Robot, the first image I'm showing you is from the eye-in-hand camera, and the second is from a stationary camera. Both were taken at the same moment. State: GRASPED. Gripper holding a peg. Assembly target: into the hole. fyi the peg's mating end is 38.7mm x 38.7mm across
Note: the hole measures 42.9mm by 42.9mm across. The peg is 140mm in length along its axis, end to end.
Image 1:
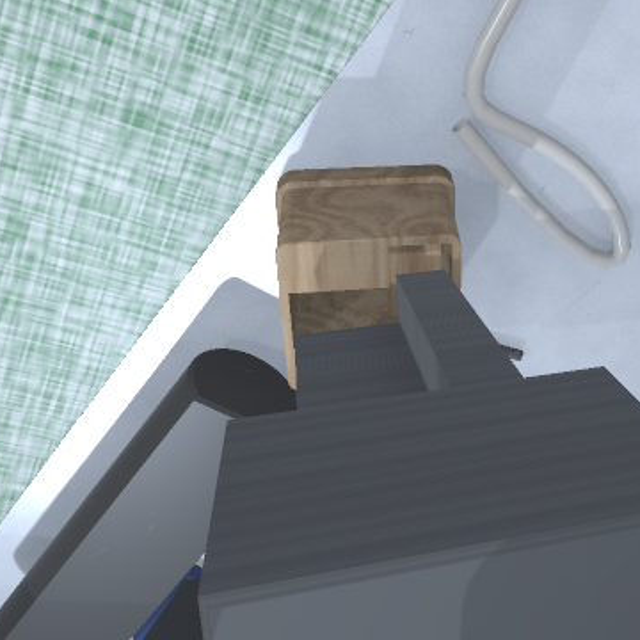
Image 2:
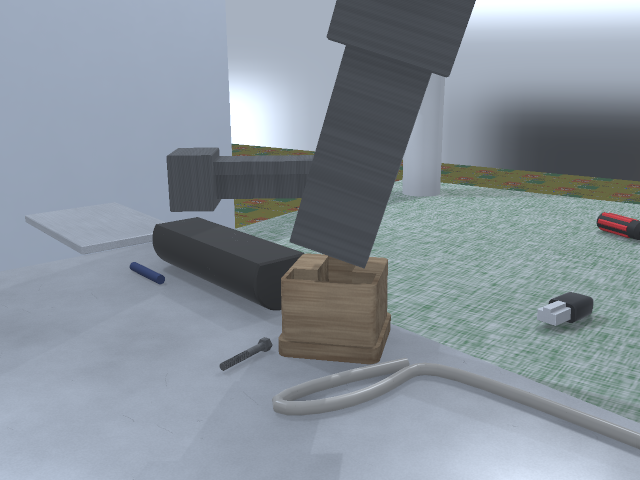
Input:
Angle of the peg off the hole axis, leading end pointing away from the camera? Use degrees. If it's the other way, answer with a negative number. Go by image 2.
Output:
8.0
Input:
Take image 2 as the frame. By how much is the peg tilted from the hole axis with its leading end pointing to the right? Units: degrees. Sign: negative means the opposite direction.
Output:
-16.5
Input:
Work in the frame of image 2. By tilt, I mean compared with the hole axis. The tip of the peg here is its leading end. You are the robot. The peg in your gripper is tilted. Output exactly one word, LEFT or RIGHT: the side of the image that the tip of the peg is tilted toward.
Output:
LEFT
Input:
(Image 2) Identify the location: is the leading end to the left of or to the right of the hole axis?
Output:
left
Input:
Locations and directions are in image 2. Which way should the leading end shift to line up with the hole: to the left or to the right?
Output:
right
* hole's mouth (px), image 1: (372, 316)
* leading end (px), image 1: (375, 350)
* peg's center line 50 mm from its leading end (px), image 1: (398, 430)
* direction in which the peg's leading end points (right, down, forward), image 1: [-0.25, -0.17, 0.95]
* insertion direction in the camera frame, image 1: [-0.17, -0.47, 0.87]
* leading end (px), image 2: (334, 241)
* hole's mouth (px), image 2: (336, 268)
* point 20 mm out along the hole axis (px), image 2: (336, 230)
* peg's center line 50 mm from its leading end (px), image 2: (363, 149)
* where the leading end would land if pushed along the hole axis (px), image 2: (334, 268)
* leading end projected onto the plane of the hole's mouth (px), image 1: (373, 319)
